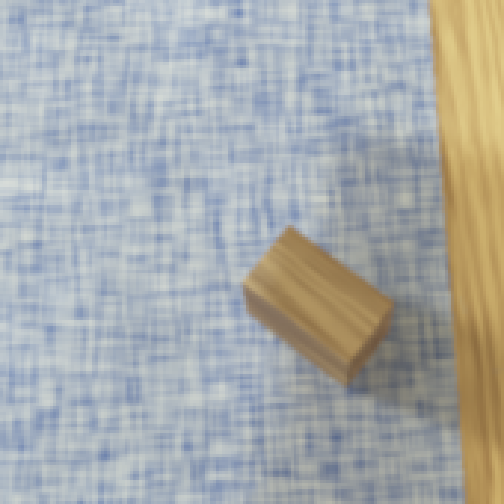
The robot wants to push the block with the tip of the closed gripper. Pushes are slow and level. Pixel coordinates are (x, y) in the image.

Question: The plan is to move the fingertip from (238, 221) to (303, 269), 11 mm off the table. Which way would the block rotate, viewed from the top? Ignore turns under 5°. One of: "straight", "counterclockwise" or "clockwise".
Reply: clockwise
